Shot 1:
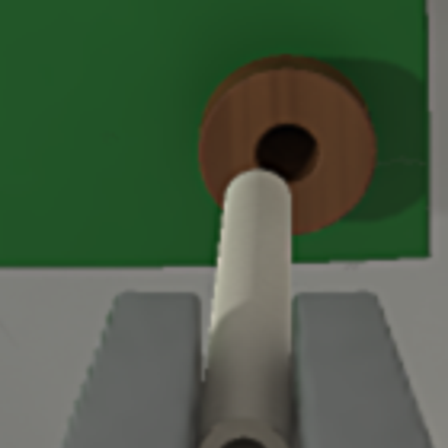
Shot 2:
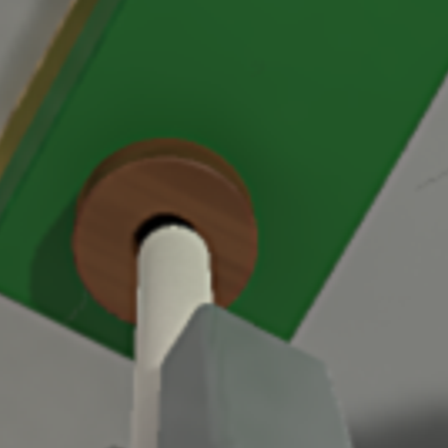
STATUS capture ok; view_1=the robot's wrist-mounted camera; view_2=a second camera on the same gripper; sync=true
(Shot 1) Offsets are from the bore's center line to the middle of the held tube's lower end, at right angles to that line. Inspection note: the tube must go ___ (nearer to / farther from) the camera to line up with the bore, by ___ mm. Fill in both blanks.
Nearer to, 1.1 mm

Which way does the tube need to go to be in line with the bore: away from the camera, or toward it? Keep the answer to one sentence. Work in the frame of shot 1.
It needs to go toward the camera.

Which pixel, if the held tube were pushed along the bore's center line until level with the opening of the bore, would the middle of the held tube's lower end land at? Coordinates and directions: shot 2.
(171, 215)

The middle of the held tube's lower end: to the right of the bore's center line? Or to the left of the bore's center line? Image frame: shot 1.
Left

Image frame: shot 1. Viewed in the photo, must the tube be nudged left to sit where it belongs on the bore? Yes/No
No

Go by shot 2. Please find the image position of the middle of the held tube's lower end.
(173, 259)

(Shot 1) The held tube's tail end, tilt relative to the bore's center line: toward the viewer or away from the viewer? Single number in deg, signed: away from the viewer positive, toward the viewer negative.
1

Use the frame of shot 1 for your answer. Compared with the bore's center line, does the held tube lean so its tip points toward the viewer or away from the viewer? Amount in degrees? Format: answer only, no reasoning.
Toward, 1°

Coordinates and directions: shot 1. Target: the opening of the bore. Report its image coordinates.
(287, 154)

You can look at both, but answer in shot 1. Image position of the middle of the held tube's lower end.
(258, 200)

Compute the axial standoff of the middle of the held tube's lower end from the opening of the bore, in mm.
15.0 mm

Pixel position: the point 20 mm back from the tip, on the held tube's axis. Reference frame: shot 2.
(175, 322)

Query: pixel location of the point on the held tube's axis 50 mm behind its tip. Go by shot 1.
(247, 386)

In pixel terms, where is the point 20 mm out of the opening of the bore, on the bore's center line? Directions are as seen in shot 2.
(167, 308)

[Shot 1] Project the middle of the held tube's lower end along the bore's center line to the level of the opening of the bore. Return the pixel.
(257, 164)

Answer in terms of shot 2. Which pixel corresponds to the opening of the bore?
(165, 245)

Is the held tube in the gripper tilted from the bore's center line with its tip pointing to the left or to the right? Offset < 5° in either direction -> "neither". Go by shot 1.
neither

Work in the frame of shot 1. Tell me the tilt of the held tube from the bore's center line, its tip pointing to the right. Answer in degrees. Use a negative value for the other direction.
1

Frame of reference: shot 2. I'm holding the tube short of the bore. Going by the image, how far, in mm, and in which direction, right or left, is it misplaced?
0.9 mm, right

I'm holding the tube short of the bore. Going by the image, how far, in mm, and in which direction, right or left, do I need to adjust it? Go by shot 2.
0.9 mm, left
